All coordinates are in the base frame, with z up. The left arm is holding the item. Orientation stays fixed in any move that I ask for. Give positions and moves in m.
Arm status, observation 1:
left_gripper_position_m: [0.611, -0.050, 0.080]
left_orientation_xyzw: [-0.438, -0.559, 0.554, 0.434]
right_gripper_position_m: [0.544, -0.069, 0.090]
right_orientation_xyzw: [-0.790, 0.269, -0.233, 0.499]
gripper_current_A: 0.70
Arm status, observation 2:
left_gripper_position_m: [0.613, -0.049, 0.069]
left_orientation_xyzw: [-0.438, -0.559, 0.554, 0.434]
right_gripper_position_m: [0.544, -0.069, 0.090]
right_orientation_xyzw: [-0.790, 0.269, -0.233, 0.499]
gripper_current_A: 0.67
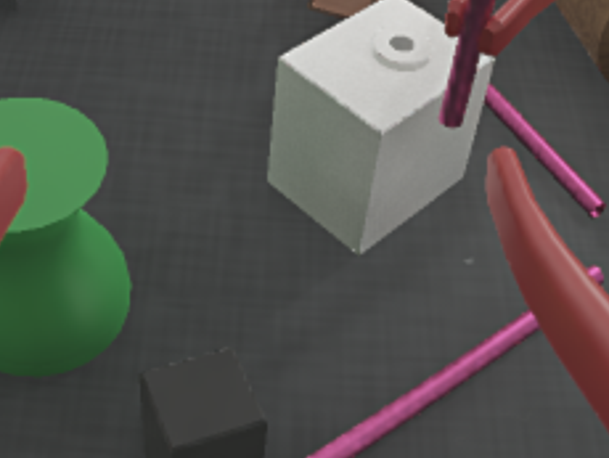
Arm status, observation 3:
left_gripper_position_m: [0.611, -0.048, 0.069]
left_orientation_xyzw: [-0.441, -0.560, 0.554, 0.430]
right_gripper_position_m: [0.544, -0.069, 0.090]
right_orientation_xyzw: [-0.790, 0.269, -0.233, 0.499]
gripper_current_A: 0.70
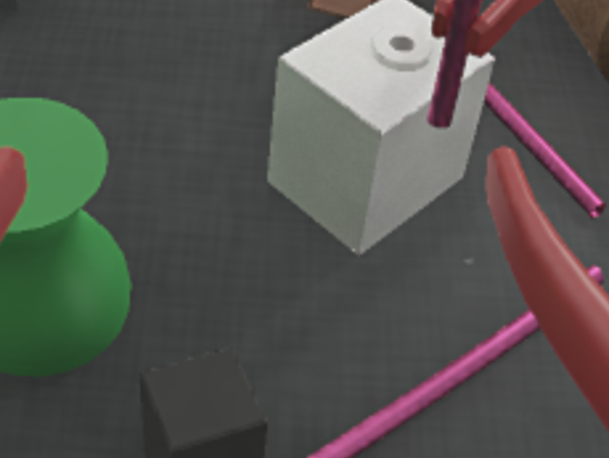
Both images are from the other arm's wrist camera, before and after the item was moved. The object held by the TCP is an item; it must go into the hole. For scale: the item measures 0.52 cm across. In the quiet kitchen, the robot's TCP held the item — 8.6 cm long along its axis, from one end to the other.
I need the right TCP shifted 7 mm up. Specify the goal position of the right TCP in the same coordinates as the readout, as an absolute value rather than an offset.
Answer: [0.544, -0.069, 0.097]

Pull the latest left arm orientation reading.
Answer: [-0.441, -0.560, 0.554, 0.430]
